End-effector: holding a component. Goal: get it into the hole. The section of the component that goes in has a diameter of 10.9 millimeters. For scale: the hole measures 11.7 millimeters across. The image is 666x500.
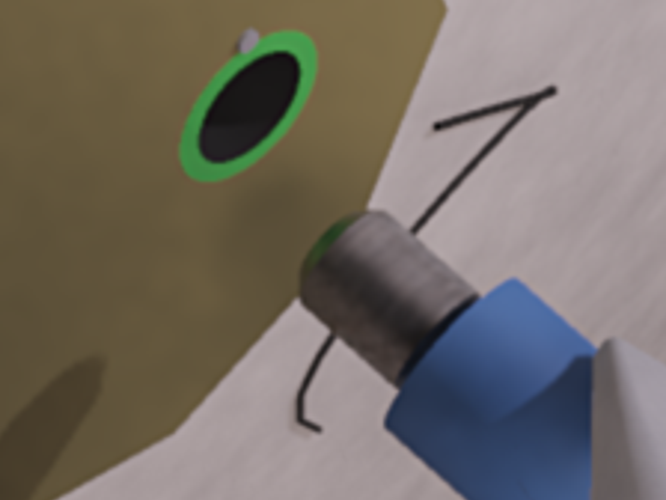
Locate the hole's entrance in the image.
(250, 108)

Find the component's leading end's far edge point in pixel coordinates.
(340, 253)

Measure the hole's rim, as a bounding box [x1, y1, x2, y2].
[197, 50, 300, 163]

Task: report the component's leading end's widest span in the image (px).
89 px

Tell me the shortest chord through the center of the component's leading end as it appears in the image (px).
26 px

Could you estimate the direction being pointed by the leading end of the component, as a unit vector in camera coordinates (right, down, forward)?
[-0.75, -0.66, 0.04]

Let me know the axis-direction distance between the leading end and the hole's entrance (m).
0.012 m

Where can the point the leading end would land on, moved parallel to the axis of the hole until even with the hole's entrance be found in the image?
(230, 158)

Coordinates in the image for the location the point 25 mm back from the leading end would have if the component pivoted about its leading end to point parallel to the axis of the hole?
(547, 435)

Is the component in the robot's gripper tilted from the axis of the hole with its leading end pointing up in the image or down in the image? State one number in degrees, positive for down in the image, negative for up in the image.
0

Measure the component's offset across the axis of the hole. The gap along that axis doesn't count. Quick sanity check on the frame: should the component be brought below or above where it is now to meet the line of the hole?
Above

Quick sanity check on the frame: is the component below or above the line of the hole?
Below

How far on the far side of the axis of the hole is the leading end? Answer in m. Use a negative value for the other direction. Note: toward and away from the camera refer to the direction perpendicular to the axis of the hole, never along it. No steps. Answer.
0.003

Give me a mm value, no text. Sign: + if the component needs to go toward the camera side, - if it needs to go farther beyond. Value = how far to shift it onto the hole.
3

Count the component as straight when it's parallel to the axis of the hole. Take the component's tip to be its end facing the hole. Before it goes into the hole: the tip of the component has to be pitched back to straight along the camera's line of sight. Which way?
Away from the lens

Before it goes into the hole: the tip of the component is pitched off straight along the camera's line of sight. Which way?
Toward the lens
